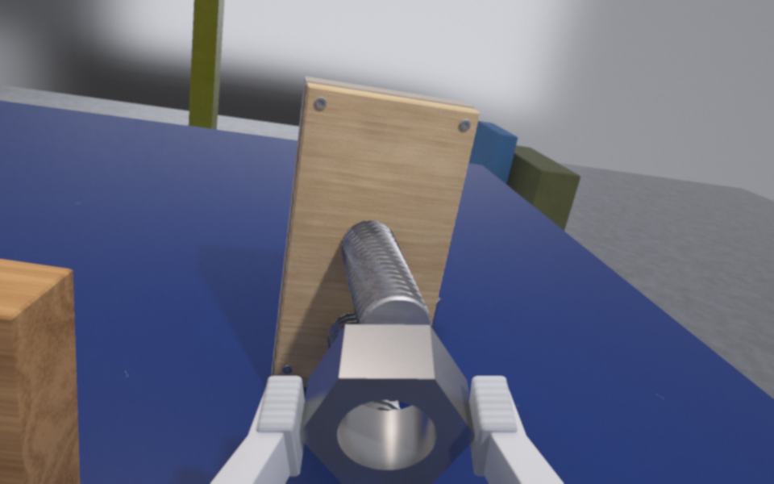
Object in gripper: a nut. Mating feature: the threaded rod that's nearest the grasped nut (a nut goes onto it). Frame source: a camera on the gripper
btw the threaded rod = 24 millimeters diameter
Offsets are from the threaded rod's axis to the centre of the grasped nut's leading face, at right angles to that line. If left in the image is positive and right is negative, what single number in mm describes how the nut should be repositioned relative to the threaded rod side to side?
-6.6 mm

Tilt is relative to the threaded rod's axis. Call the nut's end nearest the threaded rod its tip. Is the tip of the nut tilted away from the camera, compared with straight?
No

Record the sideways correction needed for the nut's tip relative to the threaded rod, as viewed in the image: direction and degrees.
Left, 11°

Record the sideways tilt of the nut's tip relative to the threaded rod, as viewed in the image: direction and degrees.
Right, 11°

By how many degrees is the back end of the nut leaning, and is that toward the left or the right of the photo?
11°, toward the left.

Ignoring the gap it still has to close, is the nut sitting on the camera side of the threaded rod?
No
